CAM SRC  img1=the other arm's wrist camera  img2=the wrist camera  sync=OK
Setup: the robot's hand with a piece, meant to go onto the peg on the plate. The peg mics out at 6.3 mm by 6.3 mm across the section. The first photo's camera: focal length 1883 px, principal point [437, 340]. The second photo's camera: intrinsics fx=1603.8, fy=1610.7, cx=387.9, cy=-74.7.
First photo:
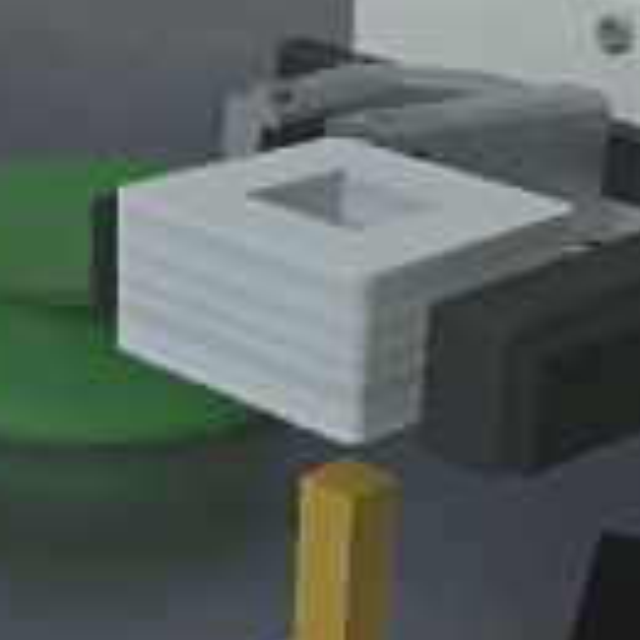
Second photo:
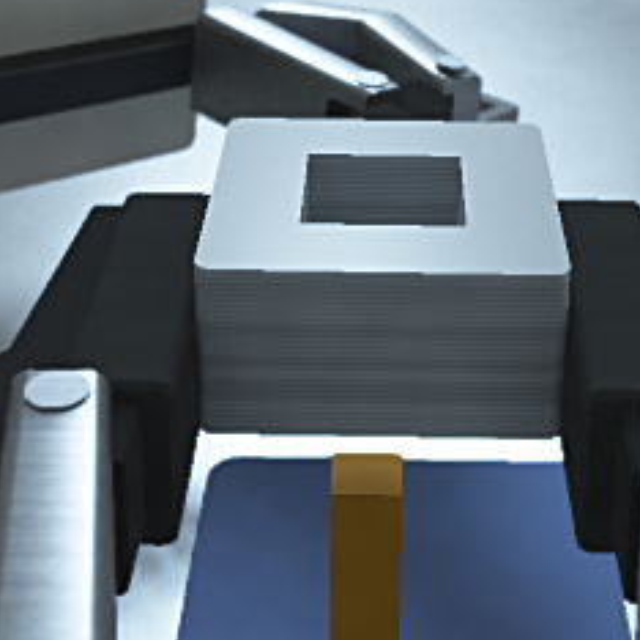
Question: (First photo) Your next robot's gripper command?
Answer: It's lined up and straight, so push it straight on.
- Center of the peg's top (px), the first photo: [349, 477]
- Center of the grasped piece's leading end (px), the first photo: [340, 353]
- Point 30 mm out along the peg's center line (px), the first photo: [367, 166]
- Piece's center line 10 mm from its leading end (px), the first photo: [346, 248]
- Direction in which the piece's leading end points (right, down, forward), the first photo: [-0.07, 0.93, 0.36]
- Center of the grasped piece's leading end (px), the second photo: [381, 342]
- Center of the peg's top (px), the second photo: [367, 473]
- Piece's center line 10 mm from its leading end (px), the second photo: [382, 238]
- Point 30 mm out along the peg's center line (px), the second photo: [371, 160]
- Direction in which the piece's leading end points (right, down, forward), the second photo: [-0.02, 0.96, 0.28]
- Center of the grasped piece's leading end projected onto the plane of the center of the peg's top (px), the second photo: [379, 466]
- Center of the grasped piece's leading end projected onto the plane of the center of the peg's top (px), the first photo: [333, 477]
